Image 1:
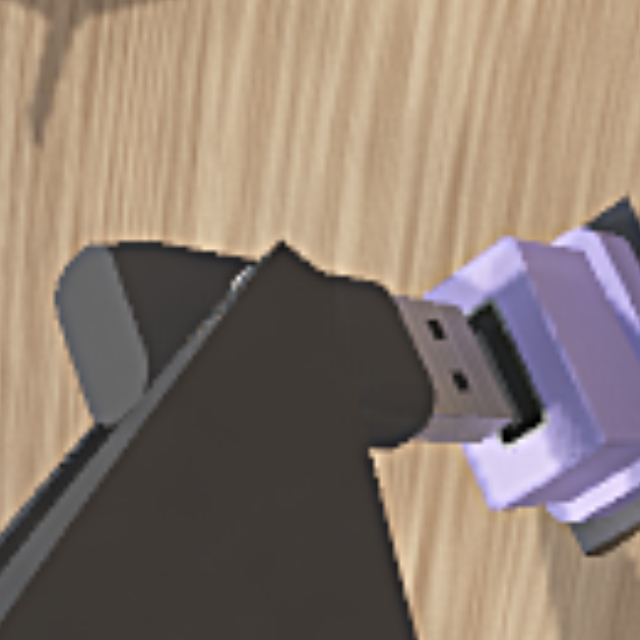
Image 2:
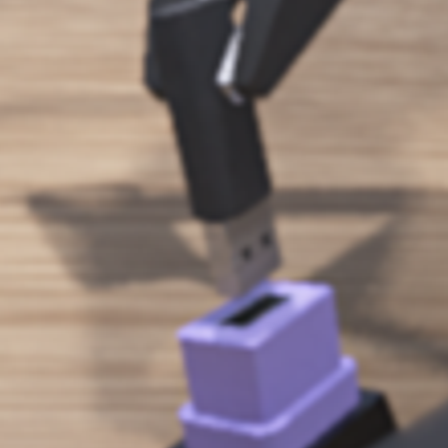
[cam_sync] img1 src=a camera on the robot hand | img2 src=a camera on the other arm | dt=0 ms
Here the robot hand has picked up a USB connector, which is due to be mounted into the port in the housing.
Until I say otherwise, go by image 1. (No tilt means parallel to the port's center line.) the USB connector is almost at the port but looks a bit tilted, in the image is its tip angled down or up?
its tip is angled down.
